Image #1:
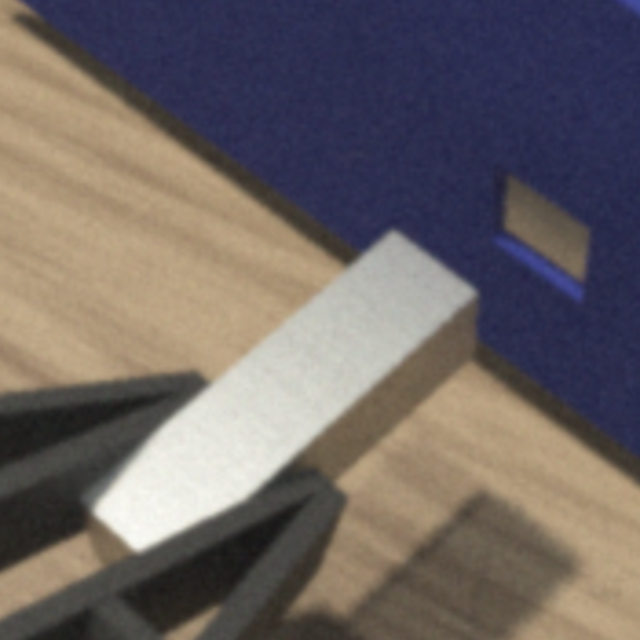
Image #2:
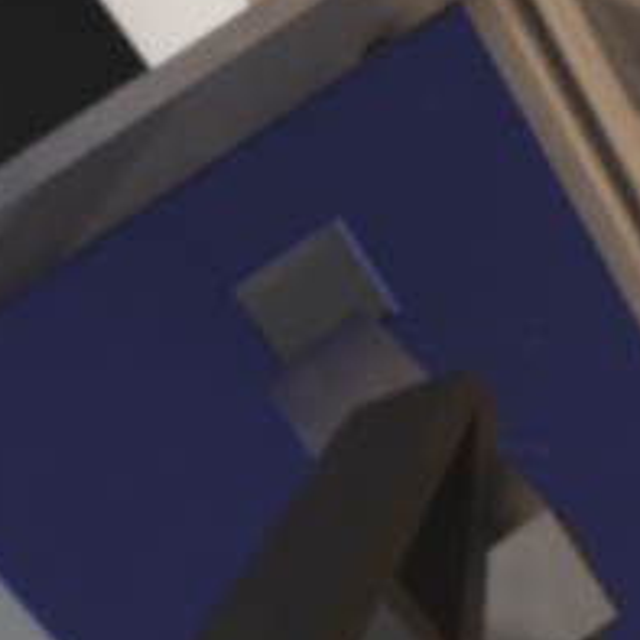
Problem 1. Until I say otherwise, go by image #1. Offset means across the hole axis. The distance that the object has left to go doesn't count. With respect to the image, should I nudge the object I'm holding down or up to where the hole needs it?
down
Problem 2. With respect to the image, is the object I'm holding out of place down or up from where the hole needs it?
up
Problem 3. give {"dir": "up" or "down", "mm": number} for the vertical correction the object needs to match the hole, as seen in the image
{"dir": "down", "mm": 2.2}
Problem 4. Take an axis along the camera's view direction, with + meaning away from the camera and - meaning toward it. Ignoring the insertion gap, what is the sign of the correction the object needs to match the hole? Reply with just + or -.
+
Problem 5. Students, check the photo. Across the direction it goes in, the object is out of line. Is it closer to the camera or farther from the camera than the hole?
Closer
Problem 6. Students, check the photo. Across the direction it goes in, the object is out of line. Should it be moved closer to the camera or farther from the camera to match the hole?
Farther
